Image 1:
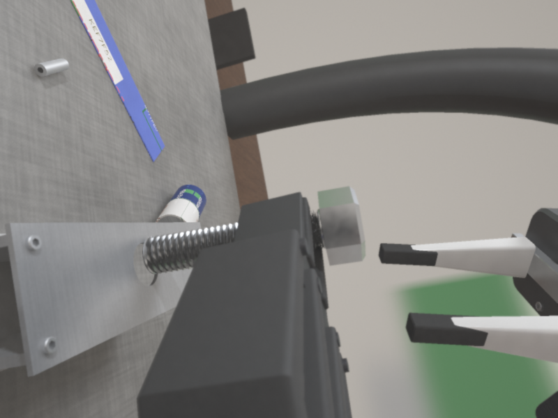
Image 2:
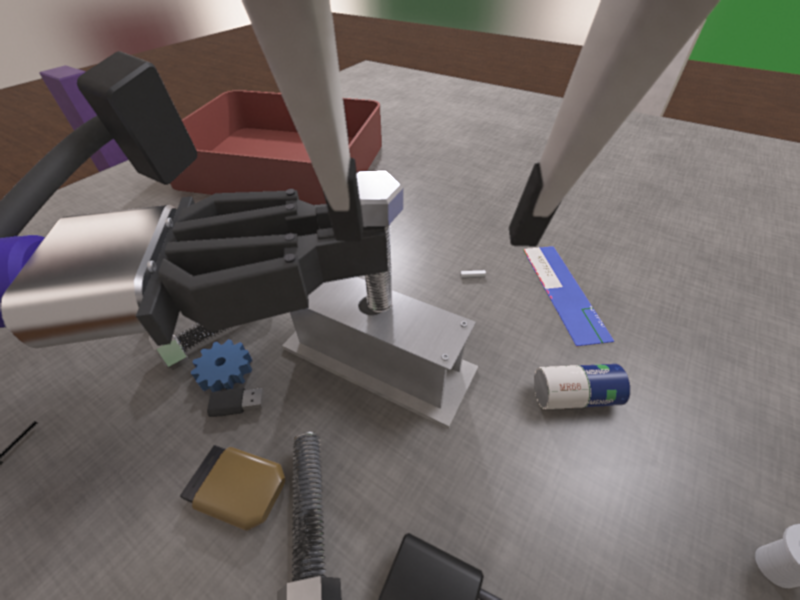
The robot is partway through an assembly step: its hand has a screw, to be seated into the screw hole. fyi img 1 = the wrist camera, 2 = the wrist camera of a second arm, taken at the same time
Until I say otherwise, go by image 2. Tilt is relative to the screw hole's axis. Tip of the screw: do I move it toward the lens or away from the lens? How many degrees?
Toward the lens, 4°
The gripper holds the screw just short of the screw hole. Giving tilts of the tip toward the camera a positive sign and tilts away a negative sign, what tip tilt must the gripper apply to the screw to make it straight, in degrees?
+4°
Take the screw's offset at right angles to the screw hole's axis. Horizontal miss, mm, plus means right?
5.0 mm
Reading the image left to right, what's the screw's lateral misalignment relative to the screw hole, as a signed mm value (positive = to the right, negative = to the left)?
+5.0 mm
